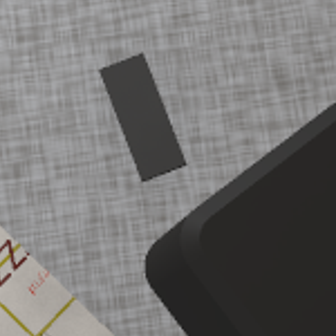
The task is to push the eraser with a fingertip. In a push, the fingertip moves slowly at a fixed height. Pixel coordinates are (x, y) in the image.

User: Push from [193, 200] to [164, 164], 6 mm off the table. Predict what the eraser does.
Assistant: It slides along with almost no turn.
